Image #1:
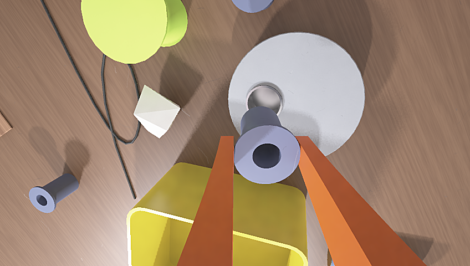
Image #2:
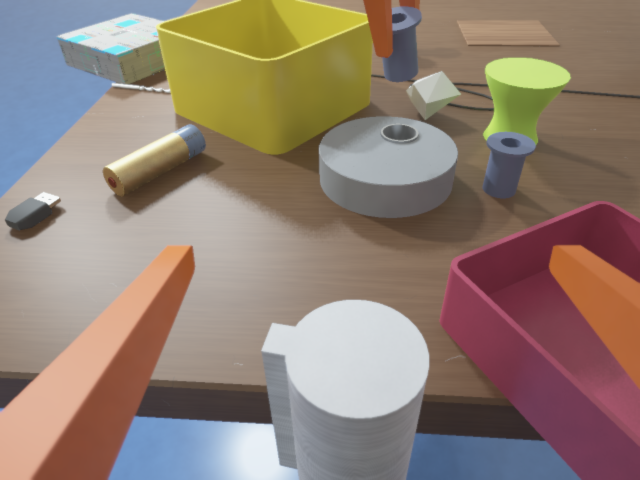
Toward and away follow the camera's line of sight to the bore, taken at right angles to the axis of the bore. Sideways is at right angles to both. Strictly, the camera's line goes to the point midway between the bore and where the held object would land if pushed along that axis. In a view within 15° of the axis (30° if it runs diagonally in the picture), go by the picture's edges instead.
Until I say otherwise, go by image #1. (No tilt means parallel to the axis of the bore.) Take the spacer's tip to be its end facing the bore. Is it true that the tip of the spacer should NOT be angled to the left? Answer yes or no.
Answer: yes

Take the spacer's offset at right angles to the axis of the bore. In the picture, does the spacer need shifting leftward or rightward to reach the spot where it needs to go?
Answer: It needs shifting leftward.

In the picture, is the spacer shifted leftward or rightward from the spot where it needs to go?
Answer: It's shifted rightward.
